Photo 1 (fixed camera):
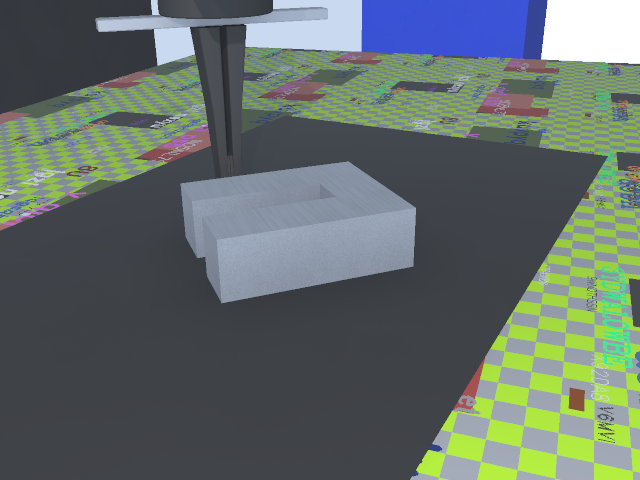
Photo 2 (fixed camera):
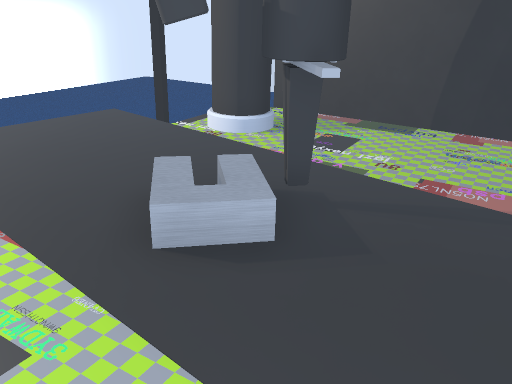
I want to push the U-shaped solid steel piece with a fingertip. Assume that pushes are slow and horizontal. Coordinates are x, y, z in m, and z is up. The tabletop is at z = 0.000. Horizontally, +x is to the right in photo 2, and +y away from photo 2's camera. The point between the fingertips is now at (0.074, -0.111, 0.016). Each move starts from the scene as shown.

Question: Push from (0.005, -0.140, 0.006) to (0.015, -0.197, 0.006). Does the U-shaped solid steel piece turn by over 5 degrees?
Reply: No

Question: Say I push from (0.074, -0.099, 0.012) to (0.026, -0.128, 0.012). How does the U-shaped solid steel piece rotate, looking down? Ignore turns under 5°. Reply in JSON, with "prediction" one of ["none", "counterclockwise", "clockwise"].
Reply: {"prediction": "none"}

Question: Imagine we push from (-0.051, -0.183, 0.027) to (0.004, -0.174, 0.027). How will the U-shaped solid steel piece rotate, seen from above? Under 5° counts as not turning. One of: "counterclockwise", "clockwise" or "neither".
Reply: counterclockwise
